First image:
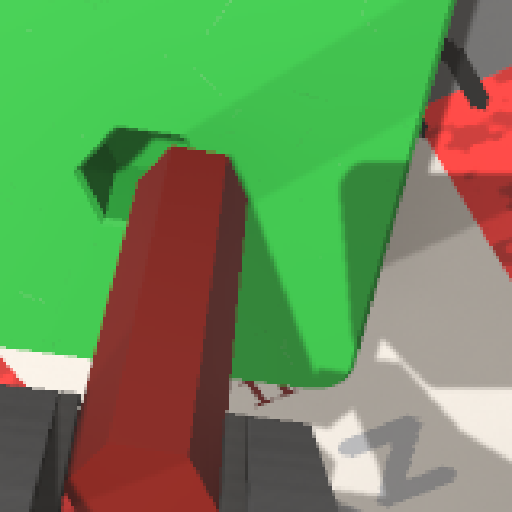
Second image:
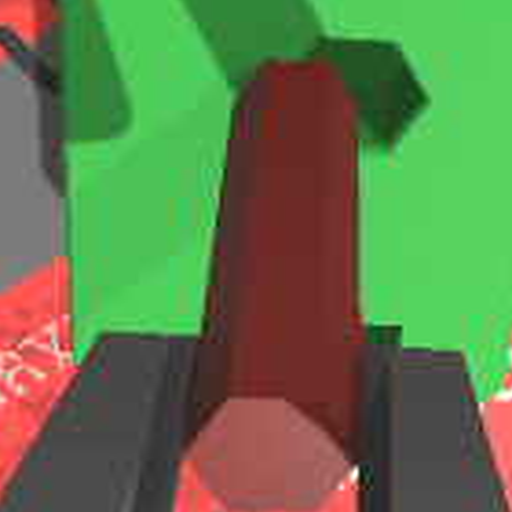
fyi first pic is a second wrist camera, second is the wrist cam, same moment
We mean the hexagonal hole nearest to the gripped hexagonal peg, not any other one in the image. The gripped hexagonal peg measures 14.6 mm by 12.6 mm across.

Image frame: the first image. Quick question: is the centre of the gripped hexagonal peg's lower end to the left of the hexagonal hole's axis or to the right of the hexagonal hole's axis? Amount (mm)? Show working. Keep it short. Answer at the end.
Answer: Tip at (192, 189), hexagonal hole at (143, 181)
Gap along the axis ≈ 1.4 mm
Pushed straight in, it lands at (193, 183)
Its miss has a component of 50.2 px to the right
Scale that way ≈ 7.56 px/mm
Offset = 50.2 / 7.56 = 6.6 mm
Answer: right, 6.6 mm

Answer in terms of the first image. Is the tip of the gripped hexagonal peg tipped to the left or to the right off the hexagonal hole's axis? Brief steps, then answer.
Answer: Tip at (192, 189)
30 mm back along its center line: (163, 356)
If it were straight, that would be at (176, 358)
The difference has a component of 12.3 px to the left
At about 9.42 px/mm, that's 12.3 / 9.42 = 1.3 mm
Its back end leans asin(1.3 / 30) = 2° that way, so its tip points to the right
Answer: right
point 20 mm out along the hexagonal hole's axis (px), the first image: (125, 283)
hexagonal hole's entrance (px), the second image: (353, 96)
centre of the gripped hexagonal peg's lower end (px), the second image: (295, 106)
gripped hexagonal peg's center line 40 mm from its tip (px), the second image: (277, 380)
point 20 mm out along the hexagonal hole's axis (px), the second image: (345, 210)
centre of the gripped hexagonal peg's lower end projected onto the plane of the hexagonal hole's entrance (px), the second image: (296, 99)

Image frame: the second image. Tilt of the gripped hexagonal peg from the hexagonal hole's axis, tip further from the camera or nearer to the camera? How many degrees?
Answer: 0°
